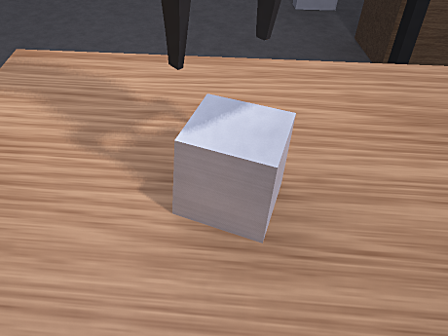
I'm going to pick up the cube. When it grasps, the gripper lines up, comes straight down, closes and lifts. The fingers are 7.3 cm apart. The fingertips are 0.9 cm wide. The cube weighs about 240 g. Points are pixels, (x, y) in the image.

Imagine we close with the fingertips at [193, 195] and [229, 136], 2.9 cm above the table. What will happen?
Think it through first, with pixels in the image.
Way in: clear.
The fingers overlap it by 3.5 cm from their tips.
Width at the pads: 6.4 cm
Once gripped, the pads press on it head-on.
Weight: about 240 g
Center of mass: [233, 164], 1.4 cm horizontally from the middle of where it's gripped
The pads can hold that.
Answer: It's held firmly, and lifts cleanly.
